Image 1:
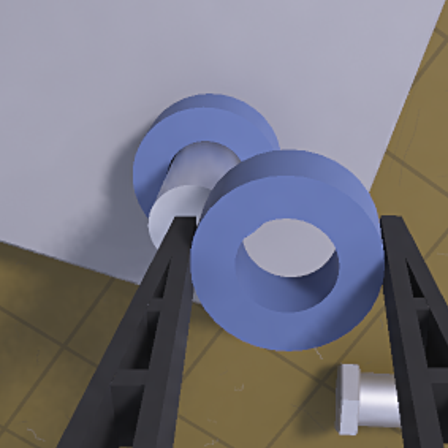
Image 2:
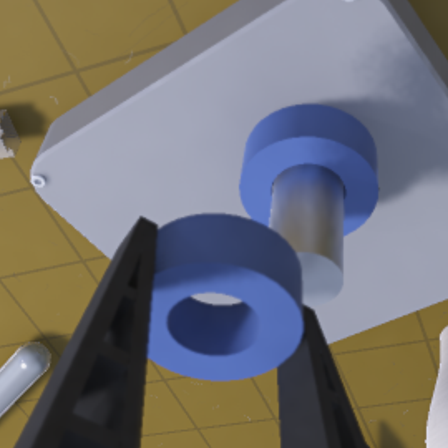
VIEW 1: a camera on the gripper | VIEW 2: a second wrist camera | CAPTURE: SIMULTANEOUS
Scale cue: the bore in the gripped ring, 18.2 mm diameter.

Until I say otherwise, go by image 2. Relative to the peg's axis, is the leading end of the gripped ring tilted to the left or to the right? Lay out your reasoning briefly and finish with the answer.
Leading end at (218, 274)
10 mm back along its center line: (215, 311)
If it were straight, that would be at (212, 311)
The difference has a component of 2.2 px to the right
At about 5.15 px/mm, that's 2.2 / 5.15 = 0.4 mm
Its back end leans asin(0.4 / 10) = 2° that way, so its leading end points to the left
Final answer: left
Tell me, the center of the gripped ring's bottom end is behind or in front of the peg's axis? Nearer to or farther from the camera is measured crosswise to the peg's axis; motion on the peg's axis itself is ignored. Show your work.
Image 2: leading end at (218, 274), peg at (303, 280)
Image 1: leading end at (290, 233), peg at (192, 226)
Let g be the gap along the axis, d the offset away from image 2's camera, and s the offset to the right in image 2
s ≈ -17.7 mm
In image 2 it looks -0.1 mm out along the axis: 0.73 g + 0.68 d + 0.05 s = -0.1
In image 1 it looks -3.8 mm out along the axis: 0.39 g - 0.61 d + 0.69 s = -3.8
Solving: g = 8.7 mm, d = -8.2 mm
Final answer: in front
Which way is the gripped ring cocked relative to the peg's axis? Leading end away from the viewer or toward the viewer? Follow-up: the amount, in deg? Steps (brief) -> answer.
If it were straight, the gripped ring would be seen about 47° from end-on
It's seen about 46° from end-on
Its back end leans 47 - 46 = 1° toward the viewer, so its leading end points away from the viewer
Final answer: away, 1°
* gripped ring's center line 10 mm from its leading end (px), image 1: (288, 257)
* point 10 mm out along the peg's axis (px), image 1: (185, 246)
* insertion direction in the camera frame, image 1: [-0.02, -0.30, 0.95]
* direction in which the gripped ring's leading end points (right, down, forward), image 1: [0.01, -0.34, 0.94]
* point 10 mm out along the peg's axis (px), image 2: (301, 315)
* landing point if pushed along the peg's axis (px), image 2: (223, 244)
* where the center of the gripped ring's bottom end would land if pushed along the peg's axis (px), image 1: (290, 217)
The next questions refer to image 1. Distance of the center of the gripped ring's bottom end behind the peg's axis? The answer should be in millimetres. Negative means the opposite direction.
-5.2
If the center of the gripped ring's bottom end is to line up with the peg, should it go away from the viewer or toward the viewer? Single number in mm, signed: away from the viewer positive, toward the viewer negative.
5.2
